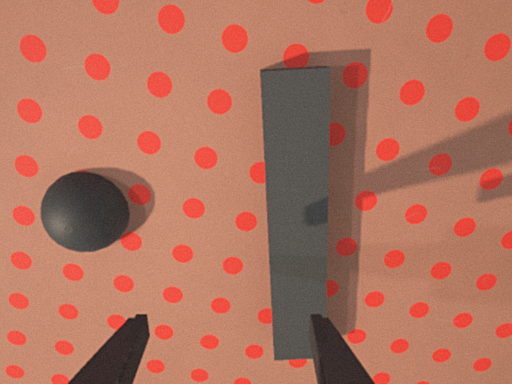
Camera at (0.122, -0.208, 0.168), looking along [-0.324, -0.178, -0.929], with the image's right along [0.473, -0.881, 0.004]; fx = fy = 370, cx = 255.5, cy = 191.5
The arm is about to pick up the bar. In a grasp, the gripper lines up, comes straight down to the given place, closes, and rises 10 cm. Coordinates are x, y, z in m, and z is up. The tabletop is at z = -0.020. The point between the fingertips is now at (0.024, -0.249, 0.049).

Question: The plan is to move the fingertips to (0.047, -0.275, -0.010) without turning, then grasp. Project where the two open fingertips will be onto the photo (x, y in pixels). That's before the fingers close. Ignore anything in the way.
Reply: (238, 237) and (356, 238)

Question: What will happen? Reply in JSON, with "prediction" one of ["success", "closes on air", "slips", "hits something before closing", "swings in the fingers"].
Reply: {"prediction": "success"}

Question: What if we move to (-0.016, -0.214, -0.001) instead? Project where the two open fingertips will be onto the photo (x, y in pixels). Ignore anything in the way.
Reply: (86, 287) and (204, 288)

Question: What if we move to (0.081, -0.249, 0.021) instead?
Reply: (217, 184) and (369, 185)

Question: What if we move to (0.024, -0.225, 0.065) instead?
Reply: (73, 332) and (257, 332)

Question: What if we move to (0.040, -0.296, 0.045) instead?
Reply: (269, 335) and (423, 335)

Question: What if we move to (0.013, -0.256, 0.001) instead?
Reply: (176, 283) and (296, 283)

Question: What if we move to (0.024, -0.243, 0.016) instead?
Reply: (155, 272) and (288, 272)

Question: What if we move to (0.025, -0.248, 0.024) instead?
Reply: (162, 285) and (301, 286)
